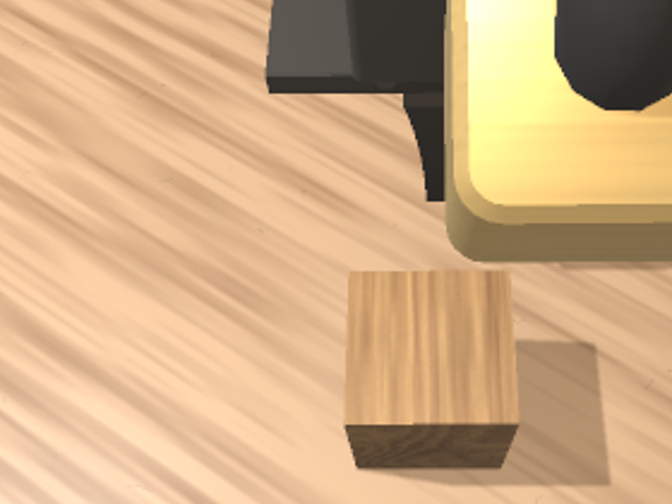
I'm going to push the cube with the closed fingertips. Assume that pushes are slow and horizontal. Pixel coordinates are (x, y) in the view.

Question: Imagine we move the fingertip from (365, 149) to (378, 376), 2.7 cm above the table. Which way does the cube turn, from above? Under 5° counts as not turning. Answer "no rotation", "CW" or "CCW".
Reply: CCW
